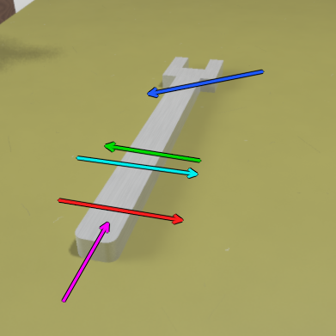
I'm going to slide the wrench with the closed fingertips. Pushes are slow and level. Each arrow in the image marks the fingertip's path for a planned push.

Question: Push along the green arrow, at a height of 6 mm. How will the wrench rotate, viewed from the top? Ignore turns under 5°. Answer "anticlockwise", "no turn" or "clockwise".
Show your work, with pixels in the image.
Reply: The push goes from [199, 160] to [106, 145].
In the image, it goes mostly left.
The center of mass is at [169, 117].
The push's line passes below the center of mass.
Pushing left, below the center of mass, turns it clockwise.
Answer: clockwise
